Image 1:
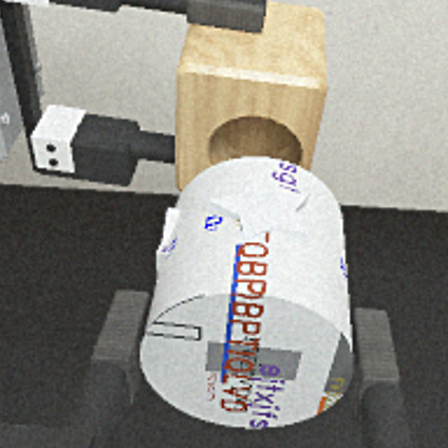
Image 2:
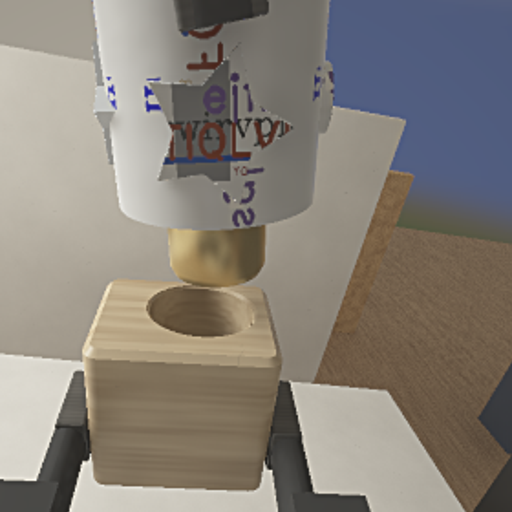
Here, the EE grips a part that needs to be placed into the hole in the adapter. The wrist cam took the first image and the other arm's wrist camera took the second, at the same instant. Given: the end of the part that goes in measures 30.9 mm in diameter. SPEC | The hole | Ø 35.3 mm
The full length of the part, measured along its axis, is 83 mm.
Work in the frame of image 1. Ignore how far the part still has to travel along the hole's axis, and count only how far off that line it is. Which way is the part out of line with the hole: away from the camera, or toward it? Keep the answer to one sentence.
It is out of line away from the camera.
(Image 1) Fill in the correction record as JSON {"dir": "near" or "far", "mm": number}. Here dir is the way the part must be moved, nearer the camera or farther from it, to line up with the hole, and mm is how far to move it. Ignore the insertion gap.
{"dir": "near", "mm": 4.5}
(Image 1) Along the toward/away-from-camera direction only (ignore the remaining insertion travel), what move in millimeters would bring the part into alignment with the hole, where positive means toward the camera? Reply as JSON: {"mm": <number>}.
{"mm": 4.5}
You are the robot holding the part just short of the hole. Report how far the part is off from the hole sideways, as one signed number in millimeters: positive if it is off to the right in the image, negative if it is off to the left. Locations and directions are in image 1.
+3.6 mm
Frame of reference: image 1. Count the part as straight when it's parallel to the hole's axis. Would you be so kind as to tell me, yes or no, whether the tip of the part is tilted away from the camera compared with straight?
Yes
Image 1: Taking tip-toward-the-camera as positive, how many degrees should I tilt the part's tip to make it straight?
5.8 degrees
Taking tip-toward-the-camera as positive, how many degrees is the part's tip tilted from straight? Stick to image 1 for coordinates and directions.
-5.8 degrees
